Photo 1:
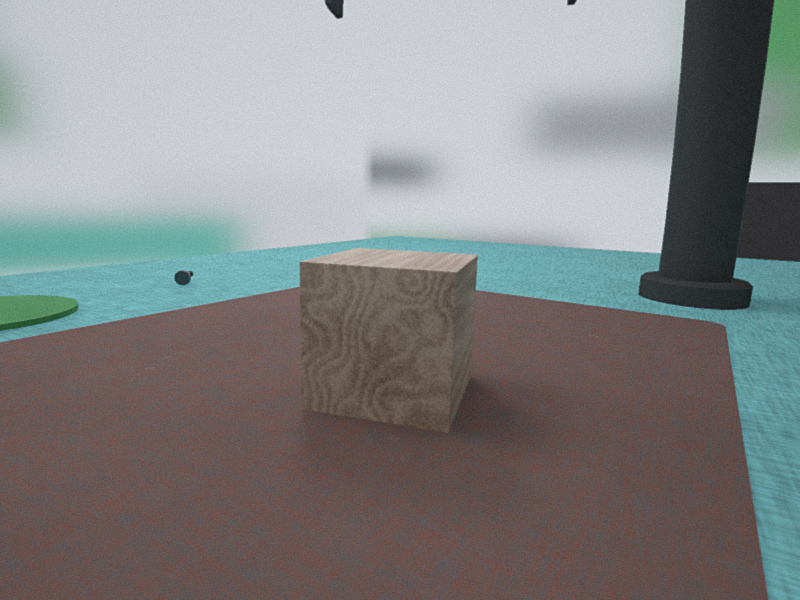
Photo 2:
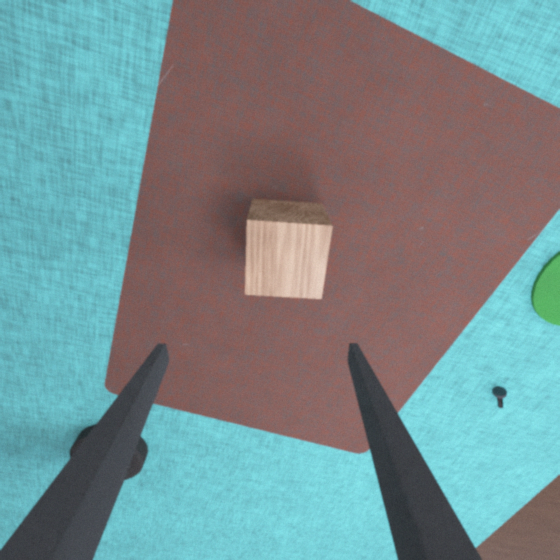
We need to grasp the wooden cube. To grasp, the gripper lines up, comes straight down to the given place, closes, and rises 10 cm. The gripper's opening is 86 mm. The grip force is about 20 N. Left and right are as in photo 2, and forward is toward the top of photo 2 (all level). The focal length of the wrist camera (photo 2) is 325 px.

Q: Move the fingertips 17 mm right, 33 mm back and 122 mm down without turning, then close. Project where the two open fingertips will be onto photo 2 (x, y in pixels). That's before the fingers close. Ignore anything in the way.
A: (235, 287) and (336, 287)

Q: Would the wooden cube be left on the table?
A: Yes.

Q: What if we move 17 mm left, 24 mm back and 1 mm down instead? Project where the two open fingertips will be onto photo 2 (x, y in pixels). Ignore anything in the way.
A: (142, 386) and (310, 386)

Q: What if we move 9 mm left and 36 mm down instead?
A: (171, 309) and (321, 309)

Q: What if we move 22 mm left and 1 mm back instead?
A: (121, 353) and (301, 353)

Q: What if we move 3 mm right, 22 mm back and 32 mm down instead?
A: (195, 344) and (339, 344)

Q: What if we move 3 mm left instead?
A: (161, 351) and (341, 351)

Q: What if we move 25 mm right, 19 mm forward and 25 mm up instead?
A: (205, 354) and (430, 353)

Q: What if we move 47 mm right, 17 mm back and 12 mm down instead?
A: (267, 361) and (427, 360)
